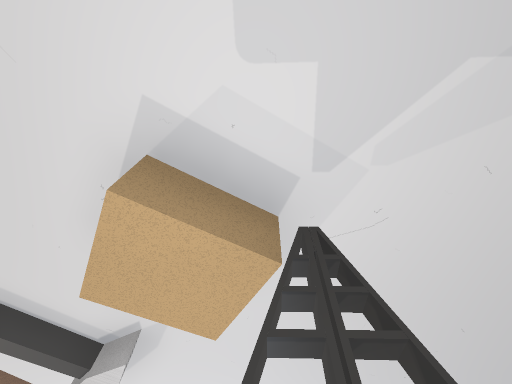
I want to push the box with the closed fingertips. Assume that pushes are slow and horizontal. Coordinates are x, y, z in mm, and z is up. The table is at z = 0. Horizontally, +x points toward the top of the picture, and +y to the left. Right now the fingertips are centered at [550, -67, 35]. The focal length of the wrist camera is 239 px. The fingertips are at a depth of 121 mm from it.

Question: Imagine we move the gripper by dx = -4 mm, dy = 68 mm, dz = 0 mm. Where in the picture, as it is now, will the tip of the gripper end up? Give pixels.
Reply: [175, 238]

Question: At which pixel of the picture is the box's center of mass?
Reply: [183, 254]

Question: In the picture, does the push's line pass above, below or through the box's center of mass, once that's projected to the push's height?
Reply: Above it

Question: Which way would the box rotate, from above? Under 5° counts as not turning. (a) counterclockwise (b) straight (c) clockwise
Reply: a
